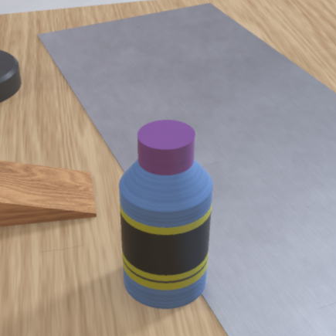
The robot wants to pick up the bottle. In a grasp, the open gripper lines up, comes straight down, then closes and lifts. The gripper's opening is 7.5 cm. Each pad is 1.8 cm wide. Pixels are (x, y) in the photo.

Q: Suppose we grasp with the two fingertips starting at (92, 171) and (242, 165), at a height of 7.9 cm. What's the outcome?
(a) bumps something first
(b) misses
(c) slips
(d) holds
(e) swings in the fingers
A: d
